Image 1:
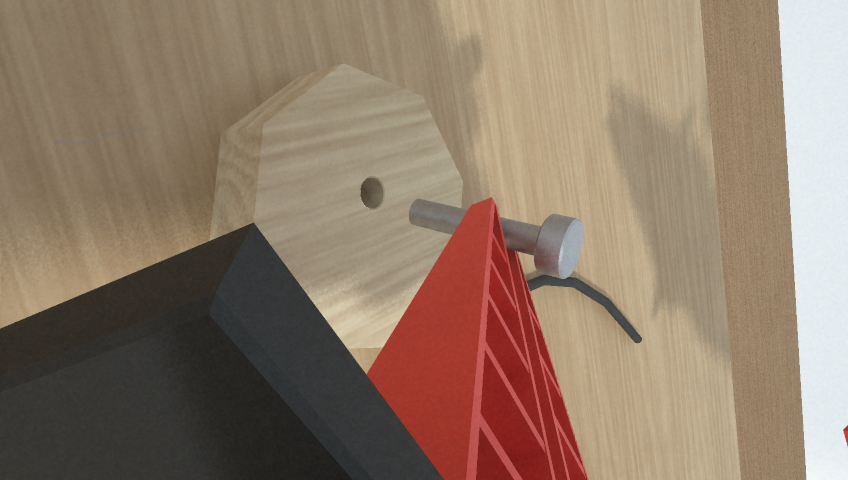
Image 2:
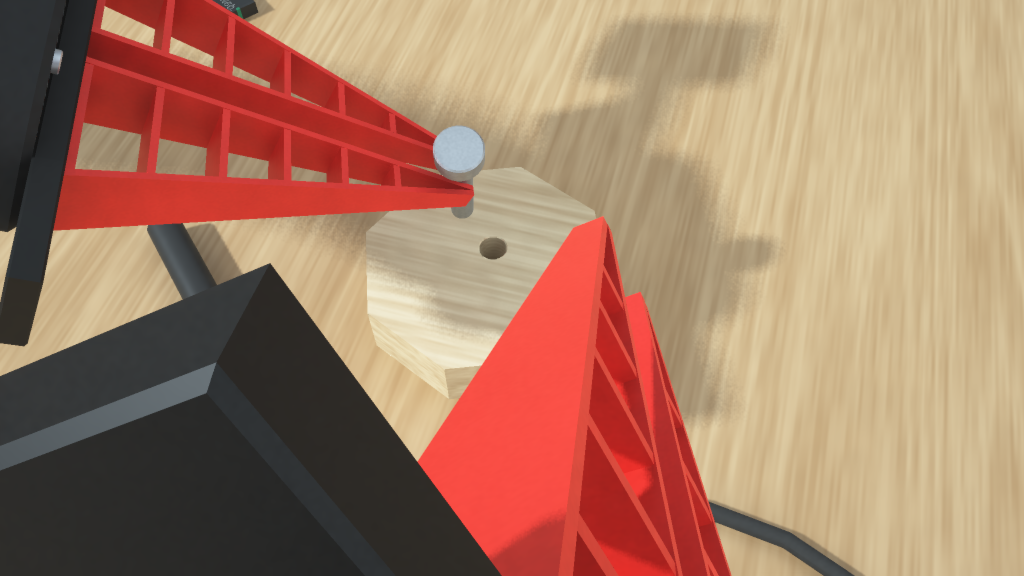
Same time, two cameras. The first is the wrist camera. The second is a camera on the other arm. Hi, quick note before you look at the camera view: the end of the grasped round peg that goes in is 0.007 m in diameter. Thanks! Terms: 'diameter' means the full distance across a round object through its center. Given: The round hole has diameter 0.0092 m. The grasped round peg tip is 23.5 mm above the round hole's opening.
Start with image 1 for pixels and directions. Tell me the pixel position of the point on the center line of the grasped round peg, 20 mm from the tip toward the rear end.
(485,228)

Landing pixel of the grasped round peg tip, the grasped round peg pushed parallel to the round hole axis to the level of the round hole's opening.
(356,213)

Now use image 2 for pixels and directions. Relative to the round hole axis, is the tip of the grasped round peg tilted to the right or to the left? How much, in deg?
1.3 deg left

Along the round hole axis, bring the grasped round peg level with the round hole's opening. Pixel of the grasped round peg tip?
(466,252)

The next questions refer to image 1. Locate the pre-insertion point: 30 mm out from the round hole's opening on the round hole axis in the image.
(451,187)

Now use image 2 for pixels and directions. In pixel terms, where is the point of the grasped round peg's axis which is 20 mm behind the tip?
(460,182)

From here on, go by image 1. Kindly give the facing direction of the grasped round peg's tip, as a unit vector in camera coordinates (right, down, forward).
[-0.83, -0.22, 0.51]

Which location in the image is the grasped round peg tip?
(416,211)

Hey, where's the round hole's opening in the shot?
(372,192)

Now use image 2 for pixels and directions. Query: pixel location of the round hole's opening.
(492,247)

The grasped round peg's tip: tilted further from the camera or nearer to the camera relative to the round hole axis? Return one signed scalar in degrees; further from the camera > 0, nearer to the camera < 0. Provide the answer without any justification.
16.8

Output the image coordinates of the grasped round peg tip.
(462,208)

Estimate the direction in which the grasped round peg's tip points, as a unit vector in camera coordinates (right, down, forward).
[-0.03, 0.29, 0.96]

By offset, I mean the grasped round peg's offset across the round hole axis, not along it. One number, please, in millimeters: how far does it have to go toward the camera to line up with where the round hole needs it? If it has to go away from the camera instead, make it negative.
-1 mm

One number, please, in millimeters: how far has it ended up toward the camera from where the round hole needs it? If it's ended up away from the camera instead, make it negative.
+1 mm

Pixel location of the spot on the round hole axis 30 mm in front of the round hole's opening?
(489,189)

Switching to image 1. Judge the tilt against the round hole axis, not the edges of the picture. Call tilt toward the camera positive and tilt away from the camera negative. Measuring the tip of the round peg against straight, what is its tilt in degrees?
+10.3°

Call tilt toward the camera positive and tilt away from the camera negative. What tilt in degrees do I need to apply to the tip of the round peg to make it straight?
-10.3°
